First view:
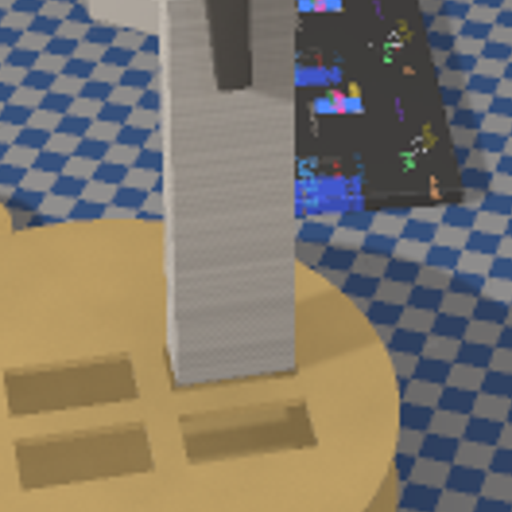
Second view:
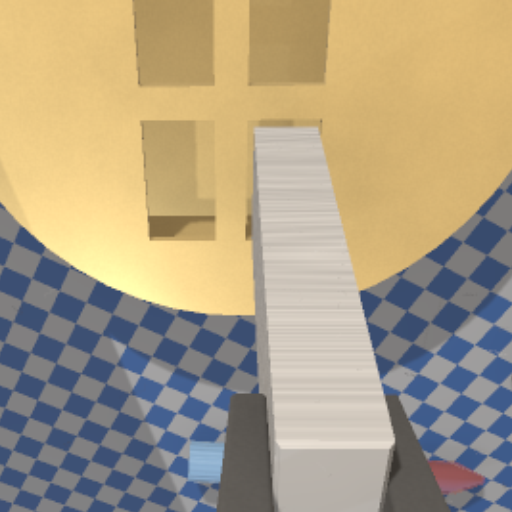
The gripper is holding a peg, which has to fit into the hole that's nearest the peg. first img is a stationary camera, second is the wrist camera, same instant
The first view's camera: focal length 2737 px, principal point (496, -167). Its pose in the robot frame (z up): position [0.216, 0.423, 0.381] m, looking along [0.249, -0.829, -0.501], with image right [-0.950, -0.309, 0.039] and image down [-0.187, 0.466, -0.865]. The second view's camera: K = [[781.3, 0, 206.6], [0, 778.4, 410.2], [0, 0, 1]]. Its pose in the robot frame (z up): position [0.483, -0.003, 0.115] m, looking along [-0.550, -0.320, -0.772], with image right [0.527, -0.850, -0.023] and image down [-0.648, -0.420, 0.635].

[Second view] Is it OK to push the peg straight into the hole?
Yes. It's lined up and straight, so guide it straight in.
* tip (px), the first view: (230, 359)
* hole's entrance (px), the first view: (230, 361)
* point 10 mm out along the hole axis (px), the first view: (229, 329)
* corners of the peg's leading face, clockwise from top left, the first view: (171, 349), (280, 334), (290, 370), (179, 386)
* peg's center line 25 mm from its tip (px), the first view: (229, 279)
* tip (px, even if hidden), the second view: (283, 184)
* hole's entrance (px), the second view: (281, 183)
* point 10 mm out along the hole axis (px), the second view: (283, 200)
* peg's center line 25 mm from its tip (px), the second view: (288, 229)
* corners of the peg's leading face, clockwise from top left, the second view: (257, 129), (314, 128), (306, 234), (254, 234)
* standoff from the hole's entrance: 0.2 mm
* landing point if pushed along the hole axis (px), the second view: (282, 183)
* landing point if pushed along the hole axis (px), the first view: (230, 360)
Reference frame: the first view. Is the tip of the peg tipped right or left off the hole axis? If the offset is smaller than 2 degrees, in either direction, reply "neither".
neither
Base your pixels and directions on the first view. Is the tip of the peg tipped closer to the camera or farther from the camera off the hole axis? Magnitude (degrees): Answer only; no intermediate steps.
0 degrees
